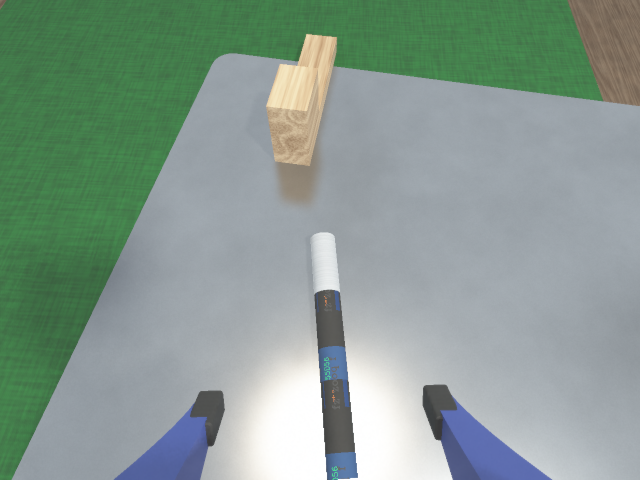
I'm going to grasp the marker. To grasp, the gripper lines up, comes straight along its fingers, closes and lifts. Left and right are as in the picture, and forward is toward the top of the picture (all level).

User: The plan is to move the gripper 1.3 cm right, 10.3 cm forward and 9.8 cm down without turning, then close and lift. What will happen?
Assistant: A finger catches its edge, and pushes it aside.
